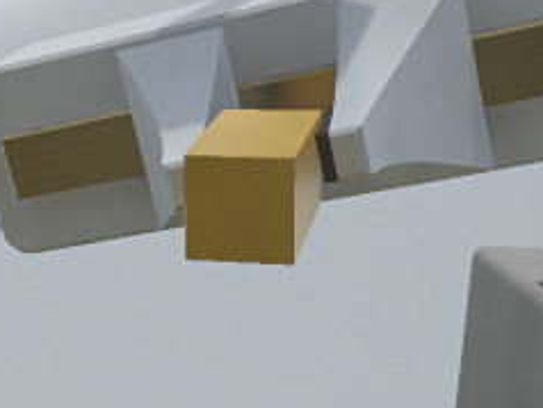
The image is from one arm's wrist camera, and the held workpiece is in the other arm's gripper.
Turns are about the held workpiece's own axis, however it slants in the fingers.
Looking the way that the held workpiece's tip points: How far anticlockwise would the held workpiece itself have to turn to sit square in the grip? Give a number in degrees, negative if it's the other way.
-13
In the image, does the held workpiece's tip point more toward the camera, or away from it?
toward
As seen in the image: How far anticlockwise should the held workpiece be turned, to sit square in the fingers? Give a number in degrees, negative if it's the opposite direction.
+13
